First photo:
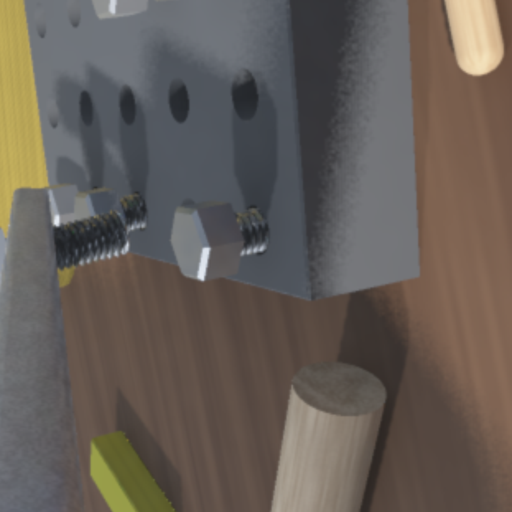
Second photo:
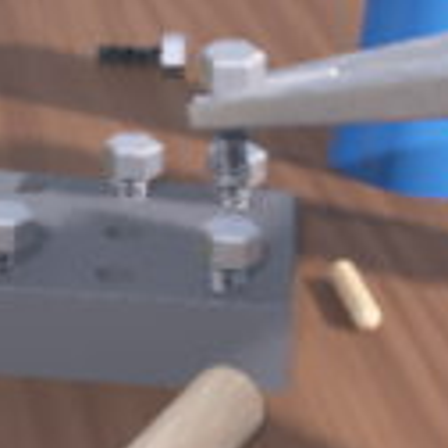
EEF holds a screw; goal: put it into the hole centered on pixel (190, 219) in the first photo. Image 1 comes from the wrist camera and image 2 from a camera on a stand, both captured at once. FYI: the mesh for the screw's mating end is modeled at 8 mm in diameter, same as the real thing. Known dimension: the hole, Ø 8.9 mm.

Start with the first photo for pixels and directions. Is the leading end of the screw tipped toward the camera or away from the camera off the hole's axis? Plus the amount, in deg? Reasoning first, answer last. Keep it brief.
If it were straight, the screw would be seen about 68° from end-on
It's seen about 71° from end-on
Its back end leans 71 - 68 = 3° away from the camera, so its leading end points toward the camera
=> Toward, 3°
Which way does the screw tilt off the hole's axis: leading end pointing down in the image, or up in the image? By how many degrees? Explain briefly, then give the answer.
Leading end at (121, 231)
10 mm back along its center line: (67, 245)
If it were straight, that would be at (67, 242)
The difference has a component of 3.8 px down in the image
At about 5.93 px/mm, that's 3.8 / 5.93 = 0.6 mm
Its back end leans asin(0.6 / 10) = 3° that way, so its leading end points up in the image
=> Up, 3°
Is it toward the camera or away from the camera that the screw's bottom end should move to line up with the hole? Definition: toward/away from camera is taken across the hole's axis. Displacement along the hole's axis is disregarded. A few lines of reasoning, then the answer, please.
The first photo: leading end at (121, 231), hole at (190, 219)
The second photo: leading end at (229, 171), hole at (114, 274)
Let g be the gap along the axis, d the offset away from the first photo's camera, and s the offset downward in the first photo
s ≈ -0.3 mm
In the first photo it looks 11.8 mm out along the axis: 0.9 g + 0.43 d = 11.8
In the second photo it looks 24.7 mm across the axis (right is positive): -1.0 d + 0.09 s = 24.7
Solving: g = 24.9 mm, d = -24.7 mm
=> Away
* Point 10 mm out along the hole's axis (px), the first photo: (145, 228)
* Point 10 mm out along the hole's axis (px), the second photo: (116, 234)
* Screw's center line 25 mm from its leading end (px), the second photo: (231, 66)
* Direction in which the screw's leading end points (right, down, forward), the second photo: [-0.04, 0.85, 0.52]
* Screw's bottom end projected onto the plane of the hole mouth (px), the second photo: (223, 274)
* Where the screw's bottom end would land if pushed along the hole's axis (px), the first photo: (250, 206)
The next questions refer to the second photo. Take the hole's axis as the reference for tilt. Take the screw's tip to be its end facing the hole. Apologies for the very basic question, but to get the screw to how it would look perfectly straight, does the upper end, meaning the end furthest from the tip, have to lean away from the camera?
Yes
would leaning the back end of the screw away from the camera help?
yes
